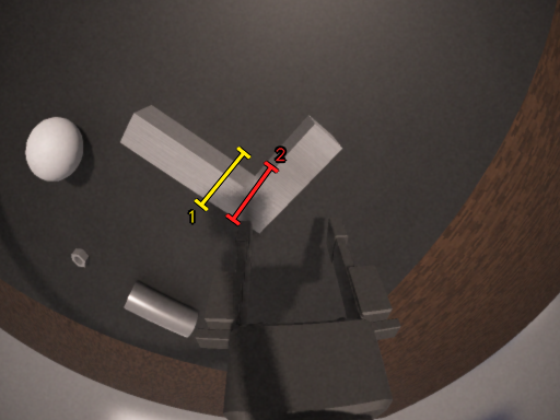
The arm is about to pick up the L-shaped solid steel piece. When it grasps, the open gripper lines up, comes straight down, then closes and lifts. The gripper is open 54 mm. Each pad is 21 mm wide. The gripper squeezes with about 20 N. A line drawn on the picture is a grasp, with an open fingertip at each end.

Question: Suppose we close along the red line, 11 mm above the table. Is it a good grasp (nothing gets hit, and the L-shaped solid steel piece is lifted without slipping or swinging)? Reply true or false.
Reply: false
